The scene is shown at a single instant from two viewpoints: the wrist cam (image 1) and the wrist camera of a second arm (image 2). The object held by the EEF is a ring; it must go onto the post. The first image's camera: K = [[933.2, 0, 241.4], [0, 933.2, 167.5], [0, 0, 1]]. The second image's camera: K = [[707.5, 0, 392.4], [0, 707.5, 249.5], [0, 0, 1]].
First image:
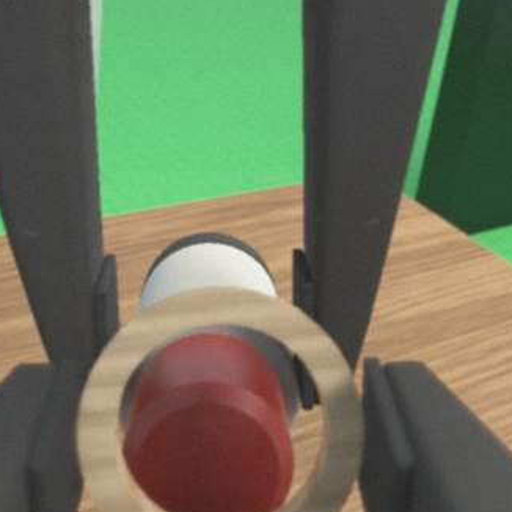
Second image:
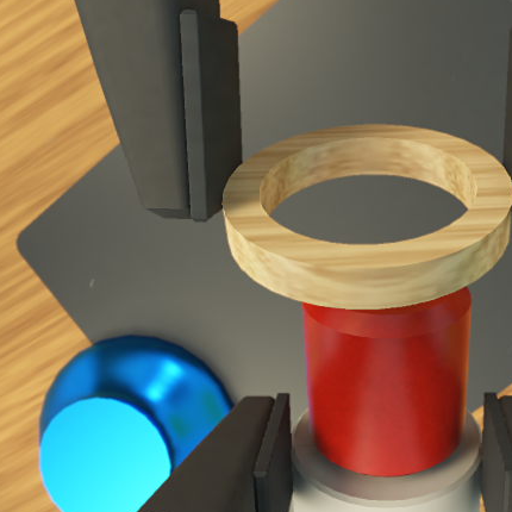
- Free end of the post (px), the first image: (207, 472)
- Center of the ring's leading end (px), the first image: (220, 422)
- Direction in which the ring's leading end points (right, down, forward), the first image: [-0.04, 0.06, 1.00]
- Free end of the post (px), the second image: (386, 281)
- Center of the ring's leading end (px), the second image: (369, 223)
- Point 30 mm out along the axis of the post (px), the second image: (386, 41)
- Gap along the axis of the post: 12.6 mm
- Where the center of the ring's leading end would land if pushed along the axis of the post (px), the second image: (370, 326)
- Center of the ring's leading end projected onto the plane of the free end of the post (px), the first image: (219, 382)
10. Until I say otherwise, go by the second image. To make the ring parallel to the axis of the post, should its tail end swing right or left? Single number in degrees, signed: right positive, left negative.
+1
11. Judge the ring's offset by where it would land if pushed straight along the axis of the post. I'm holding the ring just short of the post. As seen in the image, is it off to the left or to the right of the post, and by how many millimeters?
To the left, 2.0 mm
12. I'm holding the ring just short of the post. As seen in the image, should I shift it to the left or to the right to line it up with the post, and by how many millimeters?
To the right, 2.0 mm
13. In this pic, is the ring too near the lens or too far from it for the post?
Too near
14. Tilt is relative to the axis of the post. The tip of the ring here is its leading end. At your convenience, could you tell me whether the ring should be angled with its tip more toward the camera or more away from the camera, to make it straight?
Toward
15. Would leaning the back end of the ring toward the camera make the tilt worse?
Yes
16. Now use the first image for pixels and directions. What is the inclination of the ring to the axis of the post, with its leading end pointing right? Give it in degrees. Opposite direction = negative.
-1
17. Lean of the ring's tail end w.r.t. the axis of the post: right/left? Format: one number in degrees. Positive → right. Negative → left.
+1
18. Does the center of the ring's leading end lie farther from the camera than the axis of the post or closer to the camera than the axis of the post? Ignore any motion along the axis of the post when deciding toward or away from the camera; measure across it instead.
Closer
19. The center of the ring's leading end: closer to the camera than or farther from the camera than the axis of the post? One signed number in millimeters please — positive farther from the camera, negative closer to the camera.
-11.6
